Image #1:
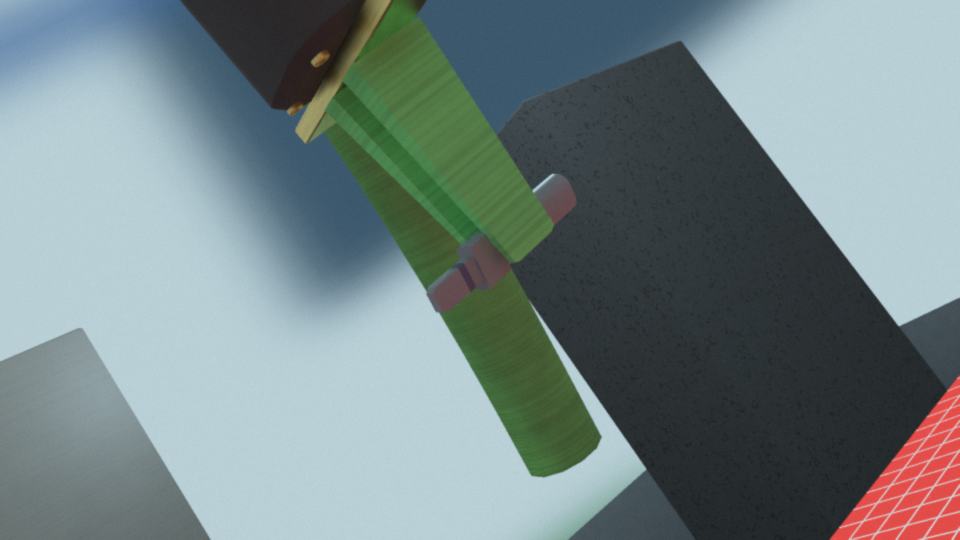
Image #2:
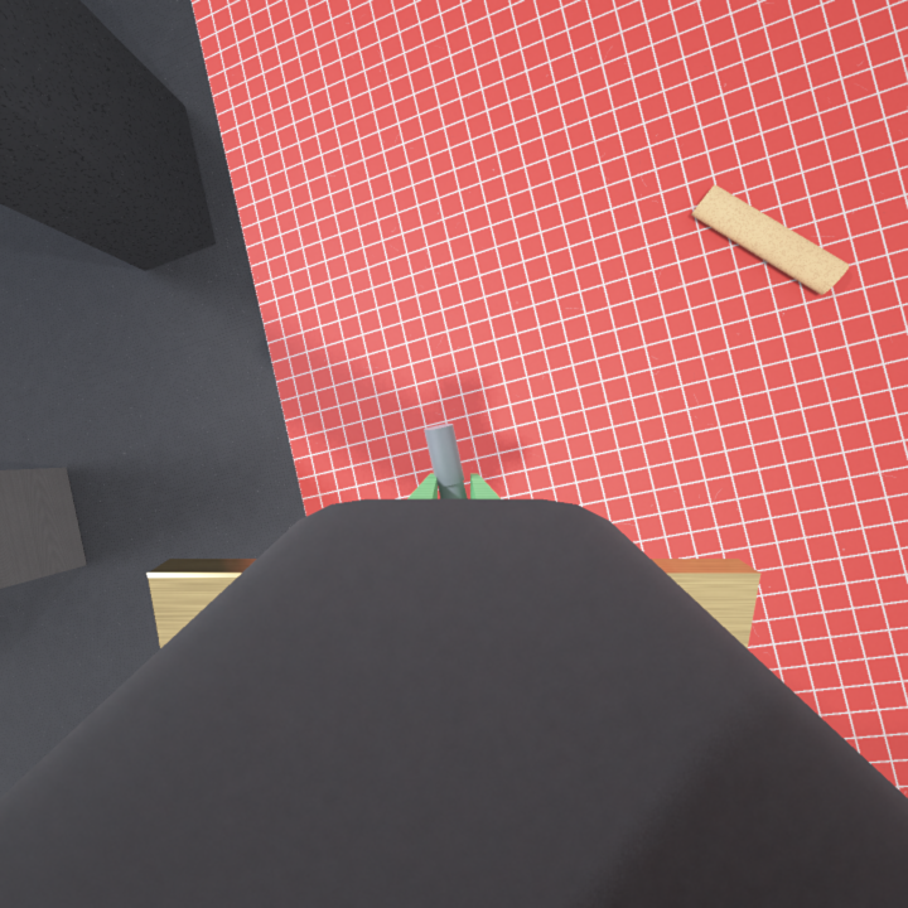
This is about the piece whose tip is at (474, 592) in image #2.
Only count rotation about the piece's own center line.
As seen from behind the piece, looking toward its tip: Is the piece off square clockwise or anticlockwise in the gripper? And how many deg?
anticlockwise, 18°

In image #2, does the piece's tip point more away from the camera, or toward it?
away

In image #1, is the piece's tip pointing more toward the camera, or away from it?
toward

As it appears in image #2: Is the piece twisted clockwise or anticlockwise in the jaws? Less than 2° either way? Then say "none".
anticlockwise

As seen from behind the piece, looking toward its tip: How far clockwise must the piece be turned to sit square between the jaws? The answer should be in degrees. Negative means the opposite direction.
18
